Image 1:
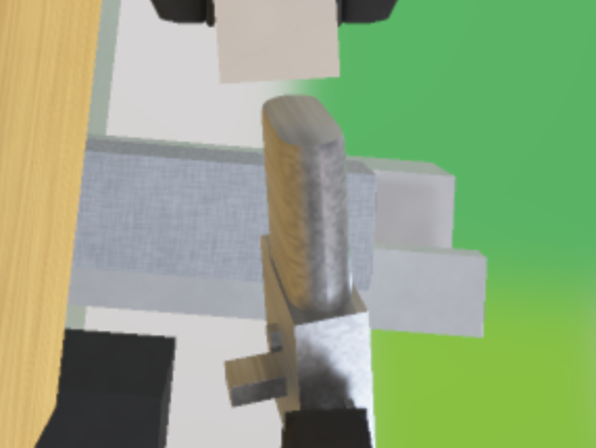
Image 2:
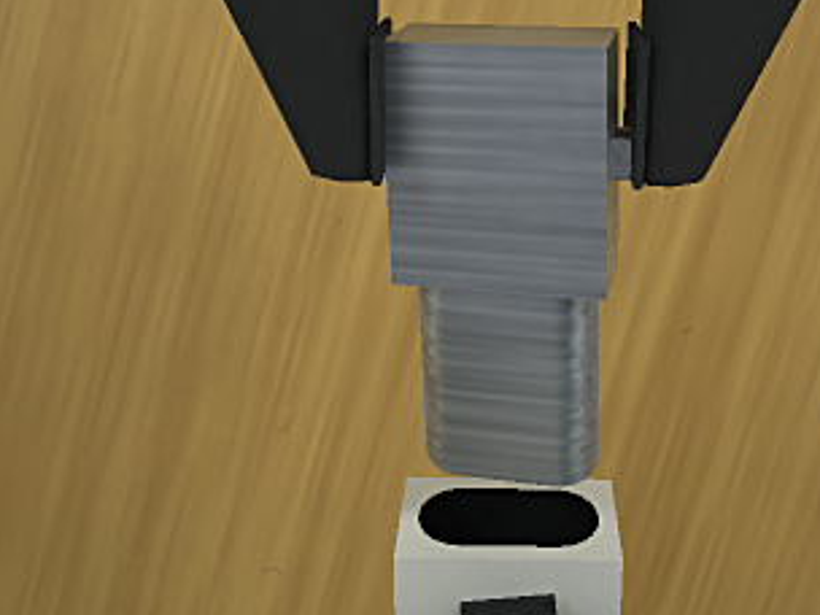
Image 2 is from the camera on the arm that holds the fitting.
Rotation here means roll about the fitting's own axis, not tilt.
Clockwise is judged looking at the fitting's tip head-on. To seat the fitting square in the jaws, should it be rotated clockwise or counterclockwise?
clockwise

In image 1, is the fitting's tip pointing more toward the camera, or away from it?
toward

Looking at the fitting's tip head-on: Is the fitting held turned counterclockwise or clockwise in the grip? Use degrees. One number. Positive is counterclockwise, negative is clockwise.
12

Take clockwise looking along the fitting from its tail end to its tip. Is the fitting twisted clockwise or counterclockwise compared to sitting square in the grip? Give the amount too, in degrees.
clockwise, 12 degrees

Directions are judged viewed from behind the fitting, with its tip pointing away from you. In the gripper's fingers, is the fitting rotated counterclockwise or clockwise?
clockwise
